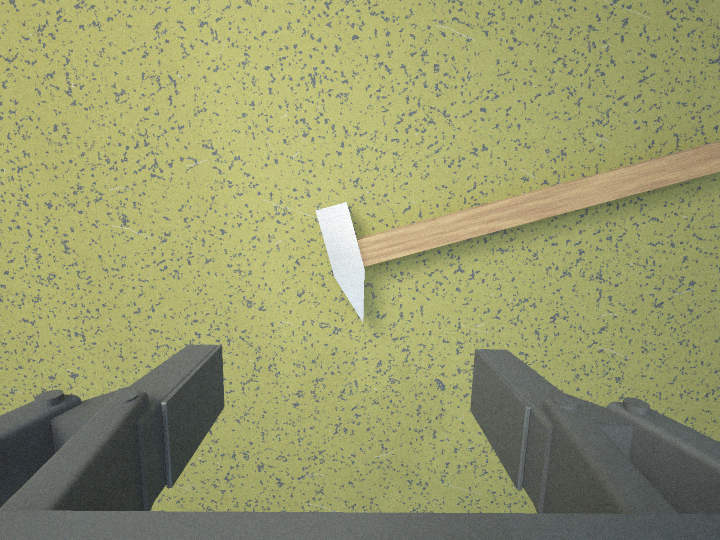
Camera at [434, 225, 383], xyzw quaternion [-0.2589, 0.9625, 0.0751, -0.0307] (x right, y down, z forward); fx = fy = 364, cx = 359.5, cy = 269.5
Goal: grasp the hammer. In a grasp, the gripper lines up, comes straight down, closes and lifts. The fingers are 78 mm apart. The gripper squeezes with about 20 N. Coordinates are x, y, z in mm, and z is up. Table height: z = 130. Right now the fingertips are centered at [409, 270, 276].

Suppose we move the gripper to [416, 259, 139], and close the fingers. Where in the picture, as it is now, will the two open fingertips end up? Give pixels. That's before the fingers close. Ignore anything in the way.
[292, 267] and [407, 270]

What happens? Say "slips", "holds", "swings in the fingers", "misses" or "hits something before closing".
holds

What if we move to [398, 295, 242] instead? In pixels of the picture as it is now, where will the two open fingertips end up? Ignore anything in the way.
[248, 400] and [436, 402]

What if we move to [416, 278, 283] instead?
[183, 397] and [448, 400]

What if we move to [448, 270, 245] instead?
[162, 293] and [364, 297]

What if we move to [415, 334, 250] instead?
[160, 470] and [353, 472]

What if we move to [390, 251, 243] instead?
[317, 320] and [510, 324]
